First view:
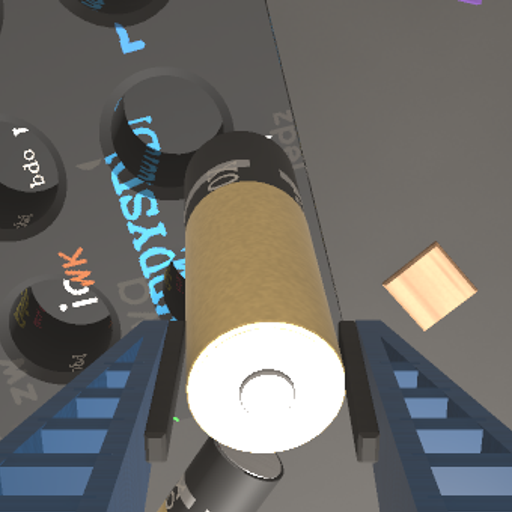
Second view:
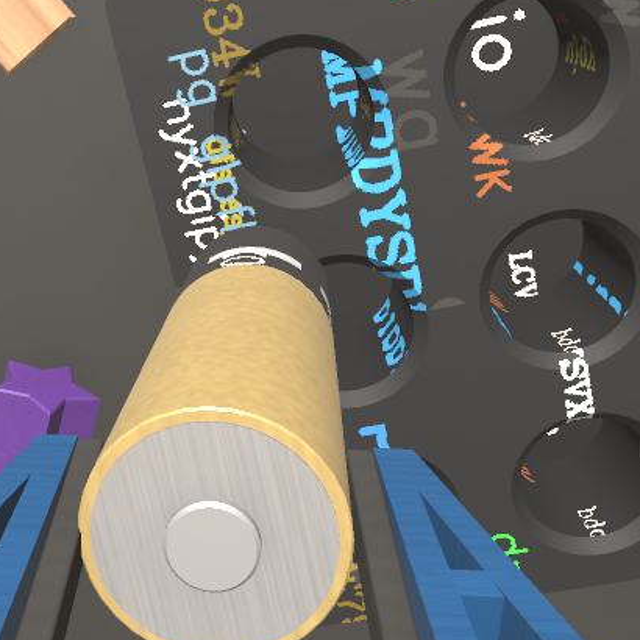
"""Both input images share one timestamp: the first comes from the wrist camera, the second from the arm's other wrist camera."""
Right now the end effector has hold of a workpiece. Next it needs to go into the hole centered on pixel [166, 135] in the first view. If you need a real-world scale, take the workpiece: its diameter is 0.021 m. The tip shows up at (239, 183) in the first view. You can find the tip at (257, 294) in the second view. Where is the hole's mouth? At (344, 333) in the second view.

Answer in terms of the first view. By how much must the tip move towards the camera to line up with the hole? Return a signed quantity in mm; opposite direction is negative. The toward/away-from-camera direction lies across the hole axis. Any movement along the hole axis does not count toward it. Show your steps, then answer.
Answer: The first view: tip at (239, 183), hole at (166, 135)
The second view: tip at (257, 294), hole at (344, 333)
Let g be the gap along the axis, d the offset away from the first view's camera, and s the offset to the right in the first view
s ≈ 14.7 mm
In the first view it looks 5.0 mm out along the axis: 0.26 g + 0.95 d - 0.14 s = 5.0
In the second view it looks -8.1 mm out along the axis: 0.4 g - 0.85 d - 0.36 s = -8.1
Solving: g = 5.5 mm, d = 5.9 mm
=> 5.9
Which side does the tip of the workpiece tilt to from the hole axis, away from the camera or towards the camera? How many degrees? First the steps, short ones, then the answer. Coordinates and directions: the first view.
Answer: Tip at (239, 183)
50 mm back along its center line: (256, 314)
If it were straight, that would be at (240, 287)
The difference has a component of 25.5 px away from the camera
At about 6.28 px/mm, that's 25.5 / 6.28 = 4.1 mm
Its back end leans asin(4.1 / 50) = 5° that way, so its tip points towards the camera
=> 5° towards
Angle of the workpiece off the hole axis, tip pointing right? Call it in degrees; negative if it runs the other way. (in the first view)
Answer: -3
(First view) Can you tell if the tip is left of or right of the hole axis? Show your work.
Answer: Tip at (239, 183), hole at (166, 135)
Gap along the axis ≈ 5.4 mm
Pushed straight in, it lands at (239, 175)
Its miss has a component of 76.8 px right
Scale that way ≈ 5.21 px/mm
Offset = 76.8 / 5.21 = 14.7 mm
=> right
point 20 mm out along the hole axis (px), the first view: (159, 165)
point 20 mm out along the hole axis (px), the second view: (357, 391)
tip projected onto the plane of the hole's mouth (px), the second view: (257, 282)
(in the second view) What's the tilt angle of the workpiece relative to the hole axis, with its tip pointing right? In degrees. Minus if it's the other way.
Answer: 2
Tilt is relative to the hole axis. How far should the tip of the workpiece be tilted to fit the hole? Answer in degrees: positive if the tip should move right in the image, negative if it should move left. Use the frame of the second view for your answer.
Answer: -2°
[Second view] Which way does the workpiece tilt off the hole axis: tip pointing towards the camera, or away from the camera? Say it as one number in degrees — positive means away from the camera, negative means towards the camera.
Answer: 5
